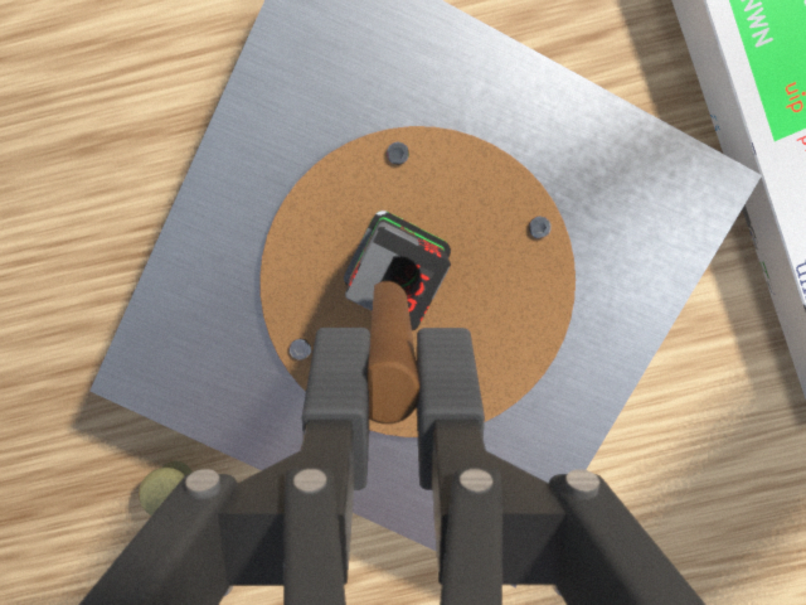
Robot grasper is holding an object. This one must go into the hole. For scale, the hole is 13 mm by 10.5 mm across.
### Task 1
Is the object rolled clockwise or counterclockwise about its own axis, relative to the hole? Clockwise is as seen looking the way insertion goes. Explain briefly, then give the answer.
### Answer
Across its tip, its midline runs from (372, 301) to (400, 301)
Matched to the hole, that would run from (373, 295) to (398, 307)
So it's rolled about 27° counterclockwise
Answer: counterclockwise

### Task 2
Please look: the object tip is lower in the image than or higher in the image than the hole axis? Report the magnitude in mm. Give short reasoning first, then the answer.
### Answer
Tip at (386, 301), hole at (397, 279)
Gap along the axis ≈ 9.0 mm
Pushed straight in, it lands at (386, 295)
Its miss has a component of 15.7 px down in the image
Scale that way ≈ 3.5 px/mm
Offset = 15.7 / 3.5 = 4.5 mm
Answer: lower, 4.5 mm

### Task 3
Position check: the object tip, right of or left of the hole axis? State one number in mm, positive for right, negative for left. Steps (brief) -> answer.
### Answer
Tip at (386, 301), hole at (397, 279)
Gap along the axis ≈ 9.0 mm
Pushed straight in, it lands at (386, 295)
Its miss has a component of 11.5 px left
Scale that way ≈ 3.55 px/mm
Offset = 11.5 / 3.55 = 3.2 mm
Answer: -3.2

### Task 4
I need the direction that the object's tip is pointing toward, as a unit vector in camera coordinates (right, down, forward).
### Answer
[-0.02, -0.22, 0.98]
